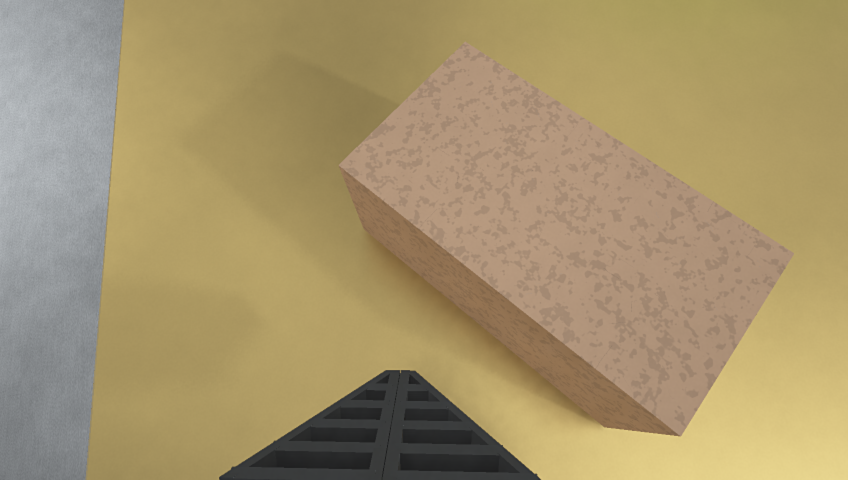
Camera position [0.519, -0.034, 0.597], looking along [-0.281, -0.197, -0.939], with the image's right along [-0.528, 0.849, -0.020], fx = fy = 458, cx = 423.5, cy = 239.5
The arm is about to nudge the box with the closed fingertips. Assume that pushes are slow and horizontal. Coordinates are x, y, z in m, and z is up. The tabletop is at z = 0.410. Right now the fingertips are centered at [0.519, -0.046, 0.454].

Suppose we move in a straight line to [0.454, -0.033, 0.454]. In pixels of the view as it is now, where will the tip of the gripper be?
[537, 232]

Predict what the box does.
It slides along with almost no turn.

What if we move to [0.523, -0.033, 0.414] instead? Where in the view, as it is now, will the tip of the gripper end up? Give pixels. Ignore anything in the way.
[431, 417]
